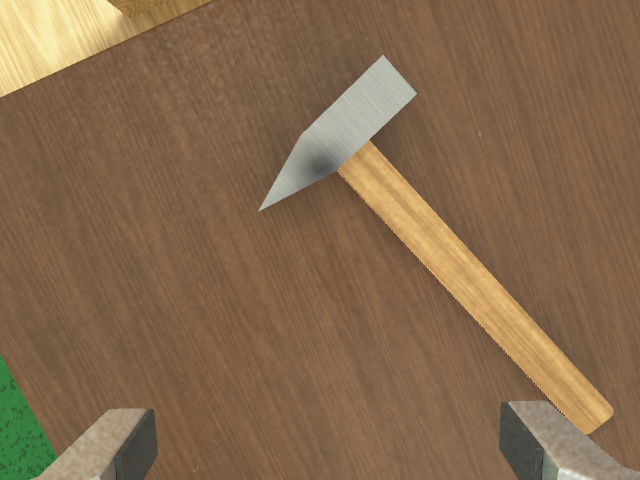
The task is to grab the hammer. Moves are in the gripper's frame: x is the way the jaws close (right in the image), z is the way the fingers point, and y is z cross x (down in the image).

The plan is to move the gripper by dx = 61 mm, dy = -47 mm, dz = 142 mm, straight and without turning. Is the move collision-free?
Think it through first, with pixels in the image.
Path of the gripper's tip: (327, 428) to (442, 179)
Height above the table: 175 mm to 33 mm
Nothing is in the way.
Answer: Yes.

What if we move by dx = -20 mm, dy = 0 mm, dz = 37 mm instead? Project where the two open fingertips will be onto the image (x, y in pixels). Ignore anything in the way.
(134, 359) and (381, 354)

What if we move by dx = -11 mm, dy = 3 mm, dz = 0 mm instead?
(107, 443) and (448, 437)

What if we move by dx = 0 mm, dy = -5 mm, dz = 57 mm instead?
(217, 317) and (432, 313)

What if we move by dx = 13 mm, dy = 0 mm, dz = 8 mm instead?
(227, 408) and (542, 402)
